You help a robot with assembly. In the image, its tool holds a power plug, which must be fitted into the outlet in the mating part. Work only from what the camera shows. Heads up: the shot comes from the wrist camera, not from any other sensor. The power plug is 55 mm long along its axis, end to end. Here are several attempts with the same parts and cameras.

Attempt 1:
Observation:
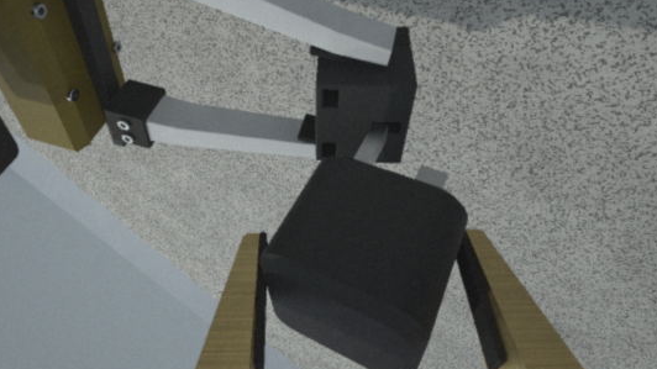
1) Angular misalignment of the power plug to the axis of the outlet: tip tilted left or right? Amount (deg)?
right, 23°
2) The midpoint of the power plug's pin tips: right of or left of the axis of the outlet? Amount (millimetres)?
right, 13.2 mm
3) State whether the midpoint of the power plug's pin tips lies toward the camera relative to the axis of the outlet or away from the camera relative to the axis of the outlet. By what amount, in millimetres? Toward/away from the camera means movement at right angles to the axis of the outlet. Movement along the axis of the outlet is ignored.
away, 10.5 mm
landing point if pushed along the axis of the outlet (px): (407, 147)
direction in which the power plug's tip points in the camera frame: [0.48, -0.68, 0.56]

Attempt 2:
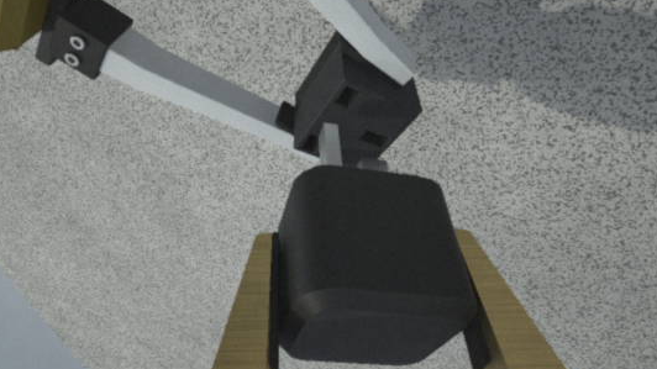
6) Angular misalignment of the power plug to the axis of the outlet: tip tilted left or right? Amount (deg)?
left, 2°
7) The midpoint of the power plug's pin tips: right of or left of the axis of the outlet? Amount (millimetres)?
left, 2.8 mm
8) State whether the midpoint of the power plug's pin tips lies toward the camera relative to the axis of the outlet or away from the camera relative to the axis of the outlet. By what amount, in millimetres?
away, 2.5 mm
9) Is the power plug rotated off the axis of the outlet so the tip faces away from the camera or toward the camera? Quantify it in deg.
toward, 1°
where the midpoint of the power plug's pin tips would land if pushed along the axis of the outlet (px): (346, 138)
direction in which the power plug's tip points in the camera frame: [0.00, -0.74, 0.68]
